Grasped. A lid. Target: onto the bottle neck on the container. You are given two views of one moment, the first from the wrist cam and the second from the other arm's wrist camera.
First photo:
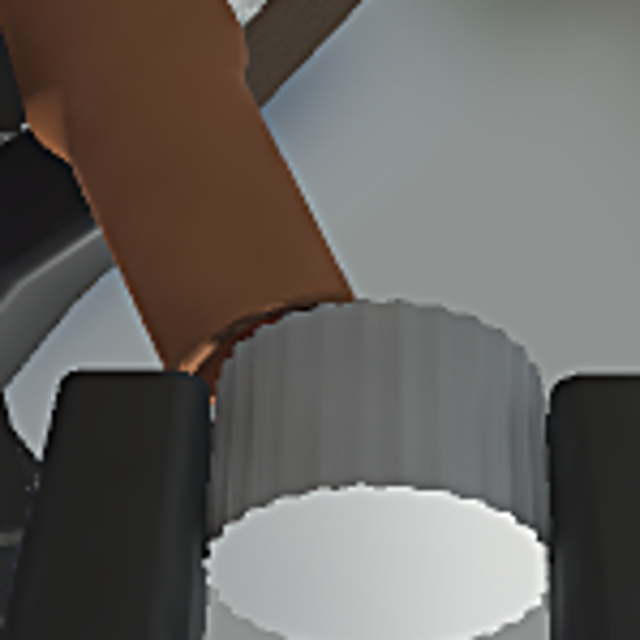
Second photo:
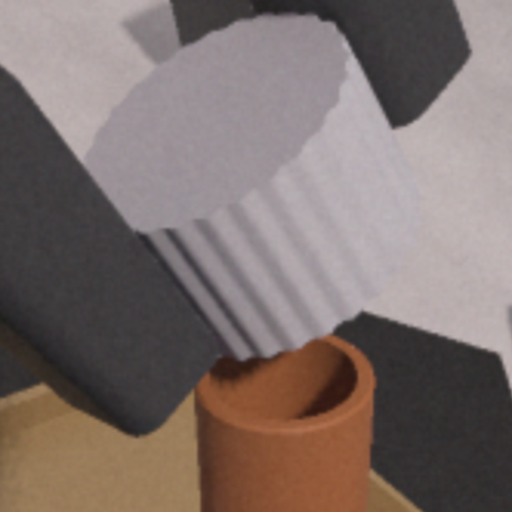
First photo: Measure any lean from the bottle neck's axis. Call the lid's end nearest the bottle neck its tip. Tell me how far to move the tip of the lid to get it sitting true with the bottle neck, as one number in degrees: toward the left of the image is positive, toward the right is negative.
23°

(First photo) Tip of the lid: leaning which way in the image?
Right

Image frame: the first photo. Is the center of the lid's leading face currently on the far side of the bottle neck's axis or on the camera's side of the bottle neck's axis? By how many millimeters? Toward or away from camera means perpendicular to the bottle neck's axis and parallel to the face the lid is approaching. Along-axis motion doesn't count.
camera's side, 3 mm

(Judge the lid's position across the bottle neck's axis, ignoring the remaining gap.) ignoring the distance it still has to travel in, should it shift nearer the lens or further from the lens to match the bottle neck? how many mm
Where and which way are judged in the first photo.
further from the lens, 3 mm

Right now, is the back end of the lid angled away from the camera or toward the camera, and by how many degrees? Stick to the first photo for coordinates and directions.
Toward the camera, 17 degrees

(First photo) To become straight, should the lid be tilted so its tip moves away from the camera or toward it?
It should be tilted so its tip moves toward the camera.
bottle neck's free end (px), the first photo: (269, 352)
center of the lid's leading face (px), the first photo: (379, 395)
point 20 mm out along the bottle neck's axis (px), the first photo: (401, 626)
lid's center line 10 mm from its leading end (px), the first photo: (378, 536)
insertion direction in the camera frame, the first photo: [-0.42, -0.82, 0.39]
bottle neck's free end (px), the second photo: (283, 375)
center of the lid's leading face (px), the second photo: (293, 250)
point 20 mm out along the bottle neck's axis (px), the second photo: (282, 112)
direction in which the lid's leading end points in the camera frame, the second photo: [0.45, 0.53, 0.72]
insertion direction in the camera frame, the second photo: [0.00, 0.73, 0.68]
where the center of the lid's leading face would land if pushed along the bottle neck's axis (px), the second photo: (292, 331)
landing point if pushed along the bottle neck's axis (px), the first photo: (333, 303)

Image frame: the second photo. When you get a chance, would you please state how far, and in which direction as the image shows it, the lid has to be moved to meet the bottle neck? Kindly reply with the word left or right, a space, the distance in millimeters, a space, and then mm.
left 1 mm

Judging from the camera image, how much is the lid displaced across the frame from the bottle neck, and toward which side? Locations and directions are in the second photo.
1 mm toward the right
